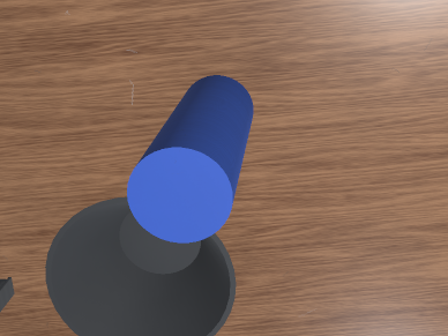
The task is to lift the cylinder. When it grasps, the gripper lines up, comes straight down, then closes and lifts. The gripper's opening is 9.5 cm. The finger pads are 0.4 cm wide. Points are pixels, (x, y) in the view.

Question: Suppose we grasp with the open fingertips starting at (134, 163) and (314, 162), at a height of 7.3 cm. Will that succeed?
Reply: Yes.
